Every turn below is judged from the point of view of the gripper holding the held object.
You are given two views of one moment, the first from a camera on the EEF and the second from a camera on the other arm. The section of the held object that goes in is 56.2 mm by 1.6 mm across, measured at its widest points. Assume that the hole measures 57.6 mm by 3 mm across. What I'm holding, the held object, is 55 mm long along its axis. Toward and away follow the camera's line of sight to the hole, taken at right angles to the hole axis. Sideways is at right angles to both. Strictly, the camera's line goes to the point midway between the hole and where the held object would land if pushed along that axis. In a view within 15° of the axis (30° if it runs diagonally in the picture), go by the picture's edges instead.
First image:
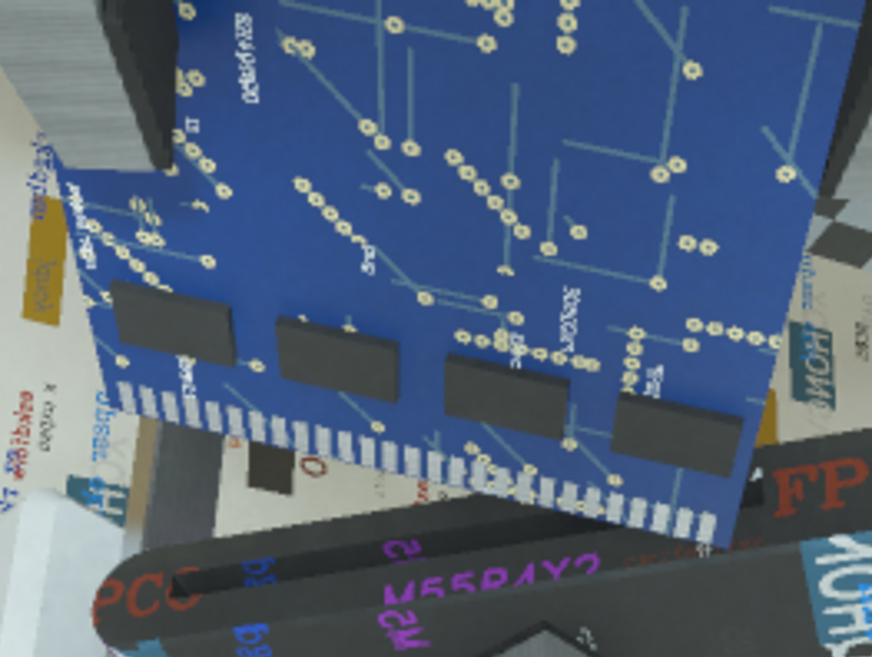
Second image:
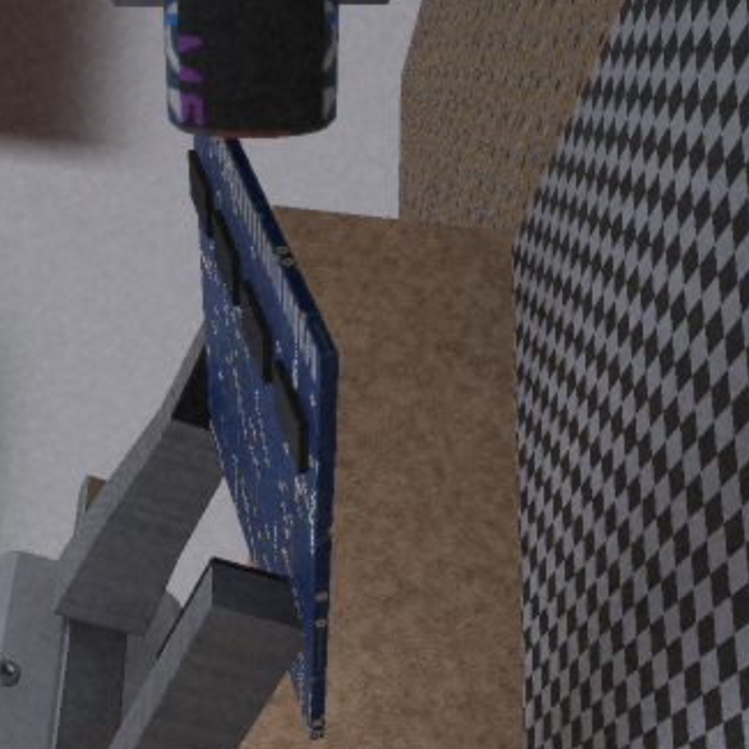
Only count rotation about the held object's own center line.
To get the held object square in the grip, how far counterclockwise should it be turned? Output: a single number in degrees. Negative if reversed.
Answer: 13
